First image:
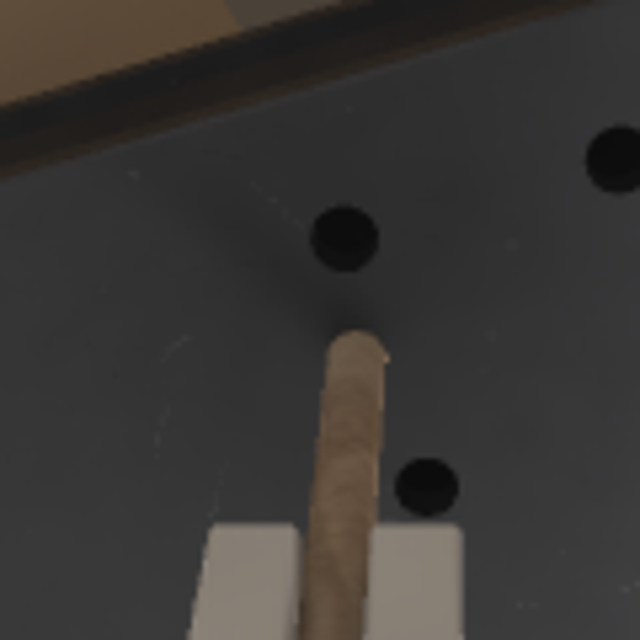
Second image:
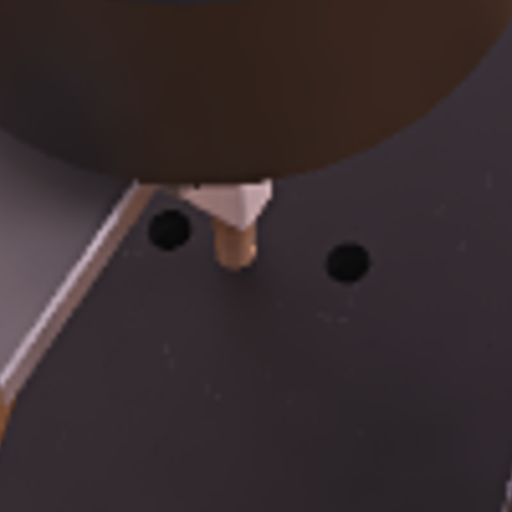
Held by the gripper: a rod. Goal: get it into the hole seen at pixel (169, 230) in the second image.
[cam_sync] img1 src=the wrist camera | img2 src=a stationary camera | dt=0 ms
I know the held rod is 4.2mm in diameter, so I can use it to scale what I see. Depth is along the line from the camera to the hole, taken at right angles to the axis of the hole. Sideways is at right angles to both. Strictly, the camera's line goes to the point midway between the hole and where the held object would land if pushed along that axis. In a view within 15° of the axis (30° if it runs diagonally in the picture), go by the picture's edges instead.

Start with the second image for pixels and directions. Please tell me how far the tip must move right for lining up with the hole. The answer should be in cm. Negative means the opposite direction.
-0.60
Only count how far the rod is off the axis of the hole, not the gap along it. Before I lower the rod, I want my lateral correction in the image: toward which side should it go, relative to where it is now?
The left.
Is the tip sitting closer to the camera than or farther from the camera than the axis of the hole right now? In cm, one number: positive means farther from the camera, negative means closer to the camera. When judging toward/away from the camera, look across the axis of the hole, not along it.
-0.58
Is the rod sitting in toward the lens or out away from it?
in
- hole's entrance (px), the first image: (344,239)
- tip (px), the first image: (356,357)
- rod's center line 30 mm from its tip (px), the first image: (336,592)
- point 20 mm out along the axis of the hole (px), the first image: (327,336)
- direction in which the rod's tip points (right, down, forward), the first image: [0.00, -0.54, 0.84]
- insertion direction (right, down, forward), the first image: [0.00, -0.44, 0.90]
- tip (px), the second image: (235,250)
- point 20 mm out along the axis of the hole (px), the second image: (139,145)
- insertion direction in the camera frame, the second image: [0.04, 0.52, 0.85]
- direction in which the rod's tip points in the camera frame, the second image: [-0.06, 0.47, 0.88]
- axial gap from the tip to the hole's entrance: 0.15 cm
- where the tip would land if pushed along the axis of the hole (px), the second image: (237,256)
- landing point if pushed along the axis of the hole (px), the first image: (357,350)
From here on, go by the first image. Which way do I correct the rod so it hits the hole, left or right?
left
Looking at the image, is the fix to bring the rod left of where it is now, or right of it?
The fix is to bring it left.
